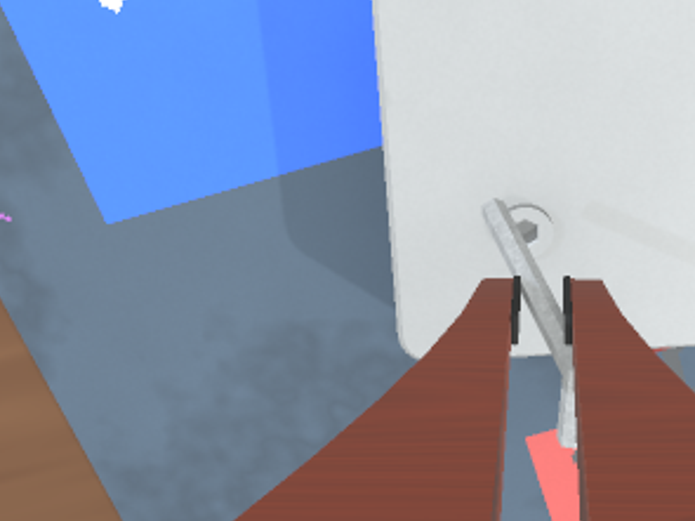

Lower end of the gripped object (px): (492, 207)
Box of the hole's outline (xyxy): [512, 221, 537, 245]
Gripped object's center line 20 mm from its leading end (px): (537, 295)
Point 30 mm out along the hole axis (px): (545, 325)
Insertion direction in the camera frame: [-0.11, -0.48, 0.87]
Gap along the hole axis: 11 mm
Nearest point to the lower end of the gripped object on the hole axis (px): (531, 262)
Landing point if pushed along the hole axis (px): (487, 180)
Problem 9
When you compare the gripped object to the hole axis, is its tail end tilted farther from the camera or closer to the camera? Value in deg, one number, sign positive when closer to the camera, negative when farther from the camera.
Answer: -17
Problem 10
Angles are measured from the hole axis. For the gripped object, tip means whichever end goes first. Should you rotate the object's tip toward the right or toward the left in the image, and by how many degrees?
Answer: Toward the right, 11°
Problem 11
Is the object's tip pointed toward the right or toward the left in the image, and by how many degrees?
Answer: Toward the left, 11°
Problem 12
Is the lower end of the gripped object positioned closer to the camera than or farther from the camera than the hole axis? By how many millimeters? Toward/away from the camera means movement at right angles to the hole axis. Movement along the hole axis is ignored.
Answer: 10 mm closer
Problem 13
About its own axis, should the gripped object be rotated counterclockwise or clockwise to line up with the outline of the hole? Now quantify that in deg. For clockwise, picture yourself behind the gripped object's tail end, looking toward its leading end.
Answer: 1° counterclockwise
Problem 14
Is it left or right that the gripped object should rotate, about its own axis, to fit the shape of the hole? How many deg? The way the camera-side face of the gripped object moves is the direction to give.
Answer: 1° left
